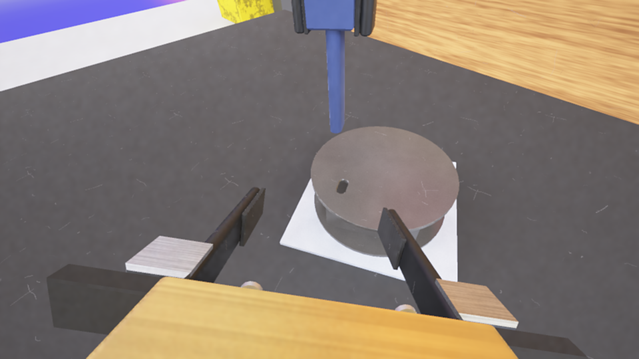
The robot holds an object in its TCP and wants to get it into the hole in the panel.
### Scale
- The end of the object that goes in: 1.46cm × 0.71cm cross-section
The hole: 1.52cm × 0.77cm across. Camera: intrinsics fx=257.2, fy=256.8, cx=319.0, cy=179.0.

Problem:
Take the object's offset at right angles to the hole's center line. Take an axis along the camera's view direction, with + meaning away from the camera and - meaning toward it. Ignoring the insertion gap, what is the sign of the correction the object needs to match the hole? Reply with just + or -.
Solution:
+
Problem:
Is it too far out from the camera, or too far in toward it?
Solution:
Too far in toward the camera, 9.7 mm.
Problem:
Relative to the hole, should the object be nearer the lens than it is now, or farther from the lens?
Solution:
Farther
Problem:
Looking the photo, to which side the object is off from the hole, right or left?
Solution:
Left
